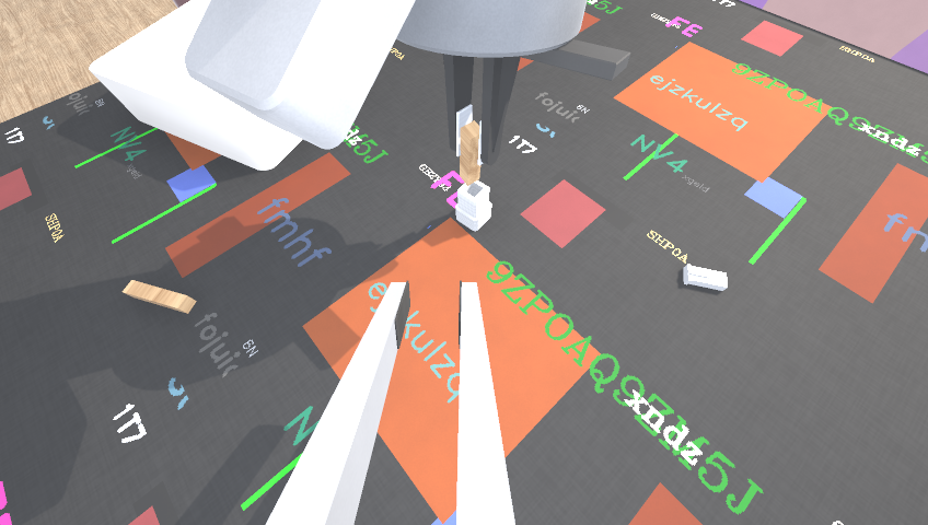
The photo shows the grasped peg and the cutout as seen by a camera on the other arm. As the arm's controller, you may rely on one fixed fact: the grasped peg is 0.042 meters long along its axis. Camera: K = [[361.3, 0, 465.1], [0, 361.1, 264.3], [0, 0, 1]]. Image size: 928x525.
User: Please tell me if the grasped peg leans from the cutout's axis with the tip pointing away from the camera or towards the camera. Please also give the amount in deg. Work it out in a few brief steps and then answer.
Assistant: If it were straight, the grasped peg would be seen about 42° from end-on
It's seen about 35° from end-on
Its upper end leans 42 - 35 = 7° towards the camera, so its tip points away from the camera
=> 7° away
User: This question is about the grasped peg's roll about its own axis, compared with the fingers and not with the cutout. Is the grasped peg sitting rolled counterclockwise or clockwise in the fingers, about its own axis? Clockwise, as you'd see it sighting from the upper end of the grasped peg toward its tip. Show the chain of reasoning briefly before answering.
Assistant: Across its tip, its midline runs from (463, 181) to (475, 174)
Square in the fingers, that would run from (465, 182) to (473, 172)
So it's rolled about 21° clockwise
=> Clockwise
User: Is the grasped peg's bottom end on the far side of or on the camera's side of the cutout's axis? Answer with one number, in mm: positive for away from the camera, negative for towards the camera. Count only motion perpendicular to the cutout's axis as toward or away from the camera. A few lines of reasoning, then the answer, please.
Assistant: Tip at (469, 177), cutout at (473, 188)
Gap along the axis ≈ 9.5 mm
Pushed straight in, it lands at (469, 187)
Its miss has a component of 1.2 px away from the camera
Scale that way ≈ 1.21 px/mm
Offset = 1.2 / 1.21 = 1.0 mm
=> 1.0
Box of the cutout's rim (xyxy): [462, 181, 483, 197]
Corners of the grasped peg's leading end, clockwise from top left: (459, 175), (471, 169), (479, 179), (467, 186)
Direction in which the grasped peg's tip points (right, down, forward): [-0.03, 0.36, 0.93]
